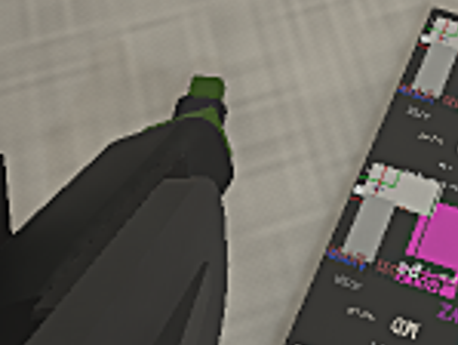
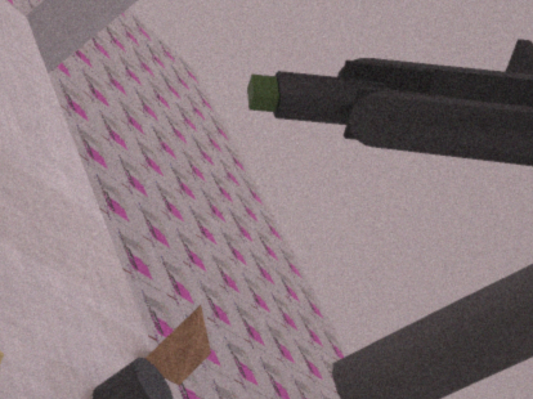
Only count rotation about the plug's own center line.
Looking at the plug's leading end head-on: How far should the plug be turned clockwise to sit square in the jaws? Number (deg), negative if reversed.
-17
